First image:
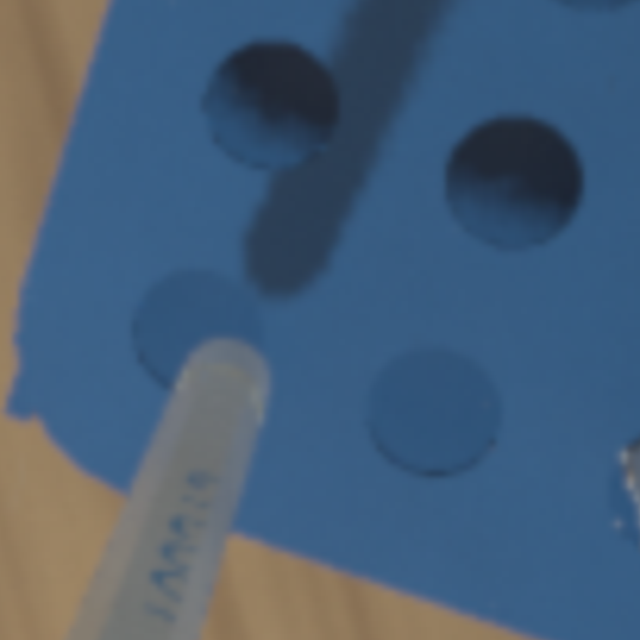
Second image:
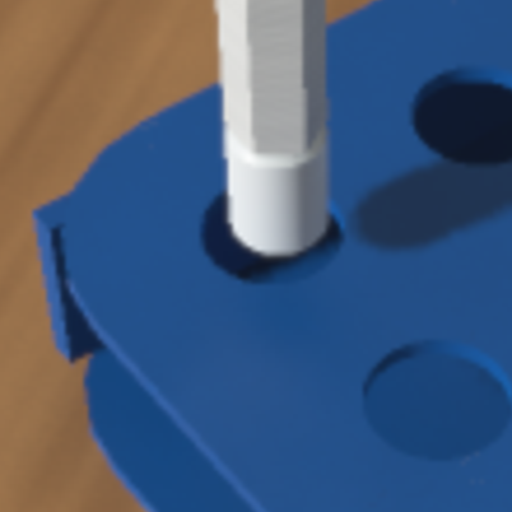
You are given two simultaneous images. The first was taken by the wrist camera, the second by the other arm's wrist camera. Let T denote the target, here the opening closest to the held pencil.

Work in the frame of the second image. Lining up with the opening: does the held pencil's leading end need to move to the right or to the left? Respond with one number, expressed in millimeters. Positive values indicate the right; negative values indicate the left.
-0.7
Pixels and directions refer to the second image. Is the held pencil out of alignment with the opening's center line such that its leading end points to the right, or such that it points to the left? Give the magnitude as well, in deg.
0 deg
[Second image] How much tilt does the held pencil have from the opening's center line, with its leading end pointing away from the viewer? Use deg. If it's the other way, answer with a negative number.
0
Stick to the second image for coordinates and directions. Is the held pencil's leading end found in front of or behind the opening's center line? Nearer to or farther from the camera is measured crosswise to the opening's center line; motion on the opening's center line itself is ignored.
In front
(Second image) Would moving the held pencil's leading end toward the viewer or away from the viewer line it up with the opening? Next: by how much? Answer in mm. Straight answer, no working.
4.9 mm away
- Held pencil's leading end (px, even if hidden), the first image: [227, 379]
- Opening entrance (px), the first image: [197, 333]
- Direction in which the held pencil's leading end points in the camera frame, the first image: [0.24, -0.14, 0.96]
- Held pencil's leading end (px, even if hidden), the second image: [279, 225]
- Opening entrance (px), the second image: [272, 229]
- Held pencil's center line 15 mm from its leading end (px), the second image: [275, 107]
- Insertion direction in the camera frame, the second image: [-0.03, 0.58, 0.82]
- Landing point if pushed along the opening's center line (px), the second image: [281, 268]
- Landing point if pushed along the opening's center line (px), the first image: [232, 365]
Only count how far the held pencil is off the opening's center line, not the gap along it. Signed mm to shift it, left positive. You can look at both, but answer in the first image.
3.7 mm
